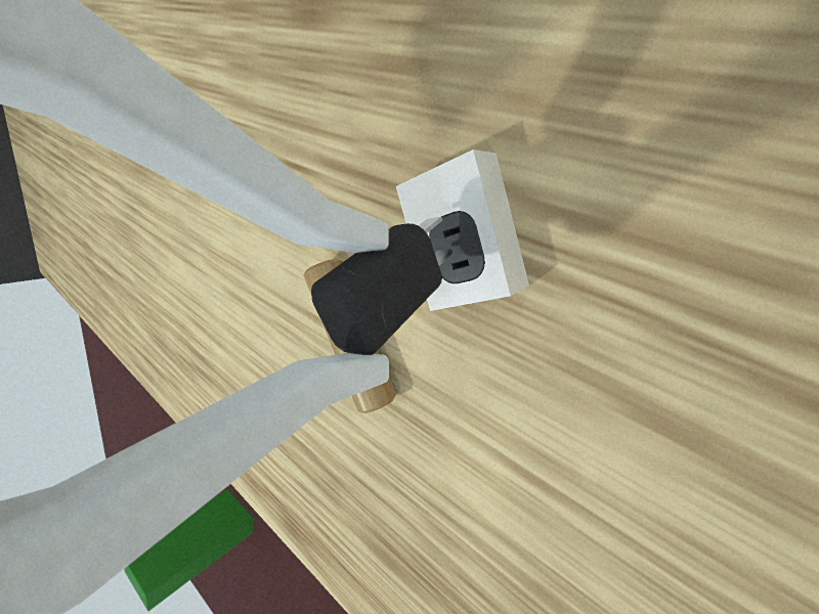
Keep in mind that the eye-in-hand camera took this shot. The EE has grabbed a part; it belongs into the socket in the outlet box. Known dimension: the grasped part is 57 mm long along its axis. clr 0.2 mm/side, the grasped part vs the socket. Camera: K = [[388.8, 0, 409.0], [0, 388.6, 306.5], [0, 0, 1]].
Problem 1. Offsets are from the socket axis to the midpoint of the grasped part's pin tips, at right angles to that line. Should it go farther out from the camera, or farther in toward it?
Farther in toward the camera, 1.2 mm.

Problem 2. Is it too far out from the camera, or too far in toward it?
Too far out from the camera, 1.2 mm.

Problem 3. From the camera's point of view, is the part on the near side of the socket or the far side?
The far side.

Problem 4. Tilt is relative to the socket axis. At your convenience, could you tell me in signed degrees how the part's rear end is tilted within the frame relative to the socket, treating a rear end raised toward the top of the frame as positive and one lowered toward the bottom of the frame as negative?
-19°

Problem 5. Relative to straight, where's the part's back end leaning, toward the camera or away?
It's leaning away from the camera.

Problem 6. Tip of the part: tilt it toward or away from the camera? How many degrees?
Away, 4°

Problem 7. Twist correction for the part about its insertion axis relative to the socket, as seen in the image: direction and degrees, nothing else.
counterclockwise 10°

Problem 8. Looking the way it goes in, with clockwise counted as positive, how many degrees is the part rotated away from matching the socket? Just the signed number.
+10

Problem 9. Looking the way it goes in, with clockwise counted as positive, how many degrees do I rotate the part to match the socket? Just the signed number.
-10

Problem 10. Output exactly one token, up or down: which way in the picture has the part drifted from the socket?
up
